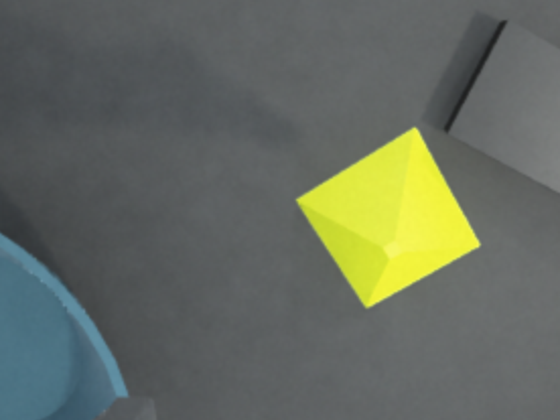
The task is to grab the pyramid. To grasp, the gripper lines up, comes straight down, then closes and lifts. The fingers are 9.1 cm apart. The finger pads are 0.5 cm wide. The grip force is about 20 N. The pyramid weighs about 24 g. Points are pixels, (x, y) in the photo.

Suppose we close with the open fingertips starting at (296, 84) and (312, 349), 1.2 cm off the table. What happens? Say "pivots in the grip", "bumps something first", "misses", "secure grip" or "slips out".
misses
